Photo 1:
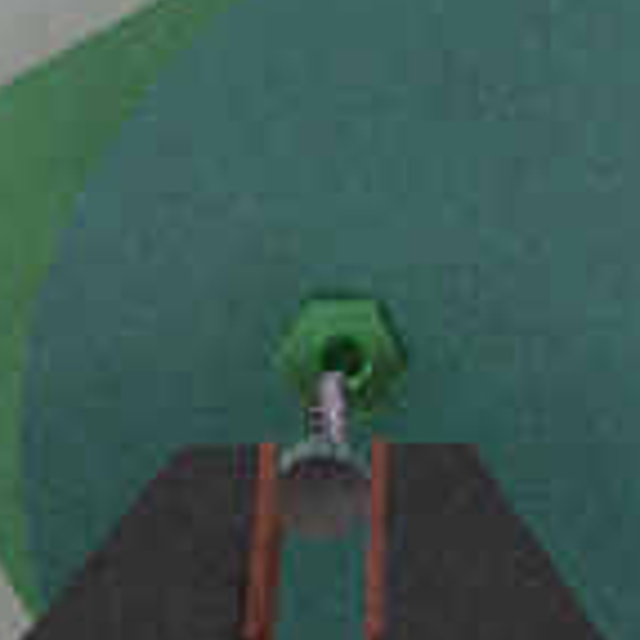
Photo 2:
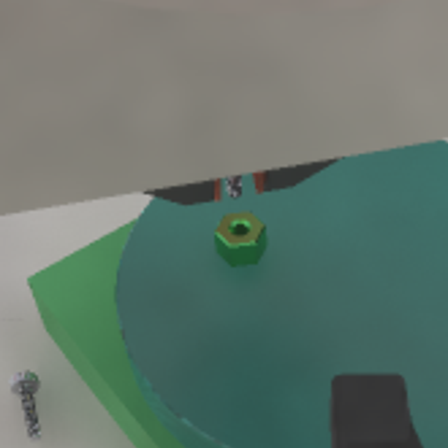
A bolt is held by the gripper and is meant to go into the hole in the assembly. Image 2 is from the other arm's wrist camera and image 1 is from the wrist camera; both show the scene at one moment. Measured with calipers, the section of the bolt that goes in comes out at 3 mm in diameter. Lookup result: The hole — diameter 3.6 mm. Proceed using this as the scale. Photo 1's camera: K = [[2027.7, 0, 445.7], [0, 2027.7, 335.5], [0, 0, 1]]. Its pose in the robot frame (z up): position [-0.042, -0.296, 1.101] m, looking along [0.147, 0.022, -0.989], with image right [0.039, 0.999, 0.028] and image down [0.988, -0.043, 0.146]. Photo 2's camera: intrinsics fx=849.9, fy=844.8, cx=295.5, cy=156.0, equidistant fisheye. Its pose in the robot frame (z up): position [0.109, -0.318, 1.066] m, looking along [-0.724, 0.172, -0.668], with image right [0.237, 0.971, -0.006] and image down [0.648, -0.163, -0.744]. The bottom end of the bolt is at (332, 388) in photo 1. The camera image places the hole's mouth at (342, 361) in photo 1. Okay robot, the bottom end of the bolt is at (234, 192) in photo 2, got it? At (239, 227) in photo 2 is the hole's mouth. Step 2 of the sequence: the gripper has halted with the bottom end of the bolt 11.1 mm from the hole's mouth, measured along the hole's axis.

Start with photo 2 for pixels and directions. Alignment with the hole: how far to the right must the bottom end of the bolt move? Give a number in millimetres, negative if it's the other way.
1

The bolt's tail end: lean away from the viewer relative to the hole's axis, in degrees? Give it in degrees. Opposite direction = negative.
-17

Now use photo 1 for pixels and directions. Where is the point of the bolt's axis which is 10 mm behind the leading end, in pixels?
(326, 449)

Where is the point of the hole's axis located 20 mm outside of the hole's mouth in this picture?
(336, 403)

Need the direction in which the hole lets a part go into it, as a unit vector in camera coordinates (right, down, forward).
[-0.03, -0.15, 0.99]

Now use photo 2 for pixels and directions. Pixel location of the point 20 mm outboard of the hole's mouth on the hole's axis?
(234, 158)

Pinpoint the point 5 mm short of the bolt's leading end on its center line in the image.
(233, 180)

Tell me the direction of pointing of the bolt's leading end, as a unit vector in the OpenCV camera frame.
[-0.03, 0.52, 0.85]

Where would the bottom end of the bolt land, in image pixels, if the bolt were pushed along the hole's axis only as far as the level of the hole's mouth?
(237, 229)

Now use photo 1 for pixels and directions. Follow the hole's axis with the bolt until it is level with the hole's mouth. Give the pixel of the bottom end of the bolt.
(336, 365)

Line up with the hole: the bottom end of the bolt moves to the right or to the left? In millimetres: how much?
1 mm right
